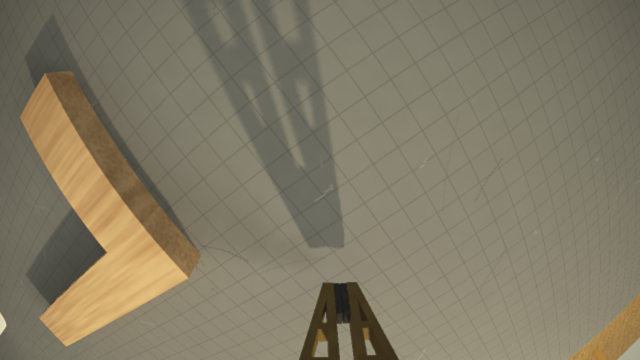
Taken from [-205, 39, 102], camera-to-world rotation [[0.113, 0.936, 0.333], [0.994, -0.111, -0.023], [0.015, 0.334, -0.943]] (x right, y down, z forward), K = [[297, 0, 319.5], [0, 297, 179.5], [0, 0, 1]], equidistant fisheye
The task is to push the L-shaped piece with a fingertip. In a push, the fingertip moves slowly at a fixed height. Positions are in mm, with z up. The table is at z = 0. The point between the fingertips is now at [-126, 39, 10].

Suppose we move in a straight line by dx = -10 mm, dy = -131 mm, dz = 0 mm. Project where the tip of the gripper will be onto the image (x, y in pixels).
[78, 273]

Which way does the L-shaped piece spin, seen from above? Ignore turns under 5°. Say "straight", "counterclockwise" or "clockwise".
straight

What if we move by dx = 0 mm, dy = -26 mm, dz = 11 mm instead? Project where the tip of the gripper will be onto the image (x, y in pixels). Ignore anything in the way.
[272, 311]

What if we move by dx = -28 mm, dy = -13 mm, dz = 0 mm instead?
[296, 230]
